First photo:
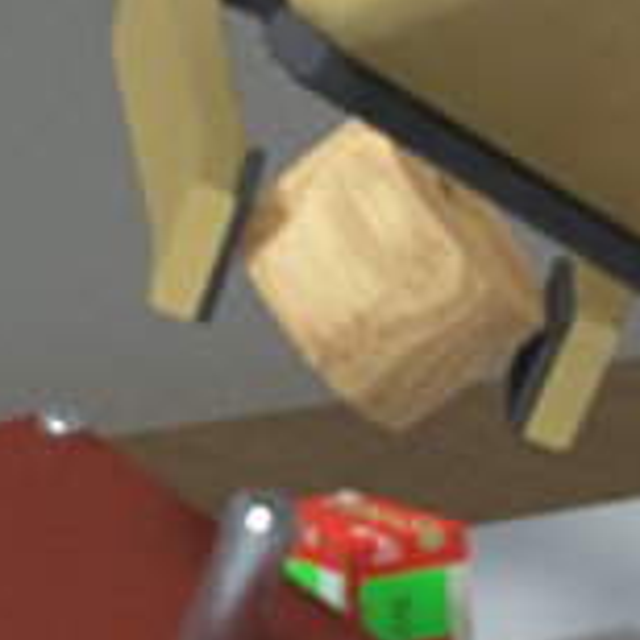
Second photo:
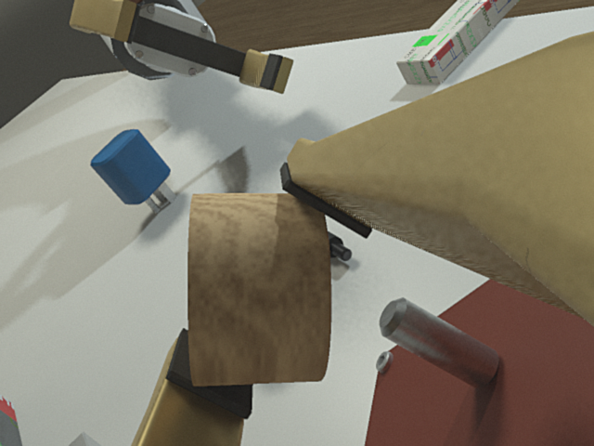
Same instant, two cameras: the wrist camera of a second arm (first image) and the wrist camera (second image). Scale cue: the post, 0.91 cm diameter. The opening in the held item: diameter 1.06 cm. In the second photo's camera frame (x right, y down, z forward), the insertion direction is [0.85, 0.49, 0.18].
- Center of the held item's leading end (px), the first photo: (322, 320)
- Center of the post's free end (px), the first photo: (271, 502)
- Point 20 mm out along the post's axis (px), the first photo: (328, 360)
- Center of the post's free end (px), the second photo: (387, 313)
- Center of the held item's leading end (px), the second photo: (317, 285)
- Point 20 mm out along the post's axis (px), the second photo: (304, 266)
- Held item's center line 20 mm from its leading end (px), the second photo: (204, 288)
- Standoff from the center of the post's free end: 19.2 mm
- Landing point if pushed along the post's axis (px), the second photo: (405, 335)
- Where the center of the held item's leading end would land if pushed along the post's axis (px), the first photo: (269, 452)
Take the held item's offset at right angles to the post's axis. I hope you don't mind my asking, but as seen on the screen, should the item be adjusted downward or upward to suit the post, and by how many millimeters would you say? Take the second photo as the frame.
Upward, 2.0 mm
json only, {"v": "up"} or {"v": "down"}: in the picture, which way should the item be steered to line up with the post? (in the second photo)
{"v": "up"}
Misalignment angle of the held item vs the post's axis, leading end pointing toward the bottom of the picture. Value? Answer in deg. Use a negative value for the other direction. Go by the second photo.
-30
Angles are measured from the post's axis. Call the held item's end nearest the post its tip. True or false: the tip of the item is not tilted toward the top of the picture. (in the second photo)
False
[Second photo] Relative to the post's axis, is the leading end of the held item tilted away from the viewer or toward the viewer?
Toward
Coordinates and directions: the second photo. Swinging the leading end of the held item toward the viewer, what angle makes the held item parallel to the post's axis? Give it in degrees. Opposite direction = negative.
-6
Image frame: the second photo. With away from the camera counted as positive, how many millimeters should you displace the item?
12.4 mm
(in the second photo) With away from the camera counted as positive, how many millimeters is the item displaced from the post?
-12.4 mm
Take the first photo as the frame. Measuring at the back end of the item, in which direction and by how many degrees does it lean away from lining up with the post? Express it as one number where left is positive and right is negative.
-30°
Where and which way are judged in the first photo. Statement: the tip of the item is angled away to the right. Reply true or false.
false
